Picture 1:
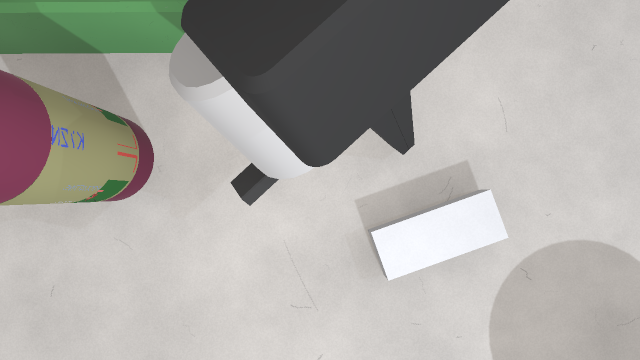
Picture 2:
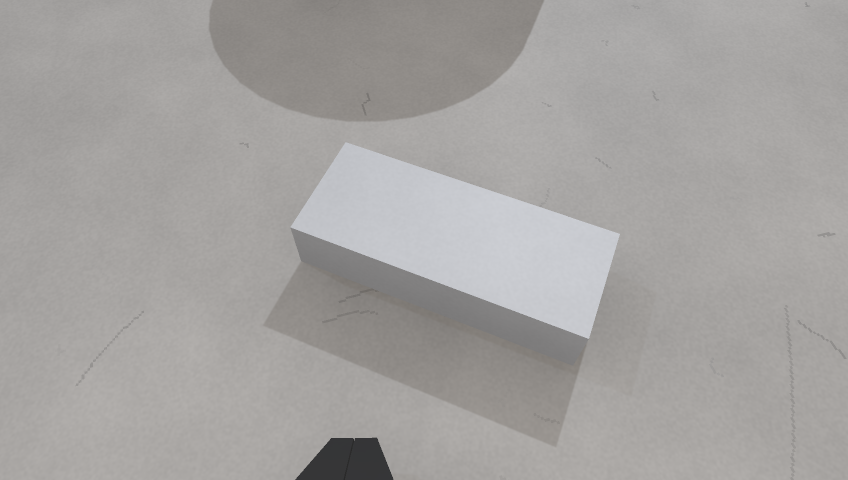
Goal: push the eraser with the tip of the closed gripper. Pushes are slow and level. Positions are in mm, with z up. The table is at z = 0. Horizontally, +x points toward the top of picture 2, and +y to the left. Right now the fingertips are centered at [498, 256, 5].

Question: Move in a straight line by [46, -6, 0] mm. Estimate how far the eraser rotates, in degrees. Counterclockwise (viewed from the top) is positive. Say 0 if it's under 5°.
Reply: -30
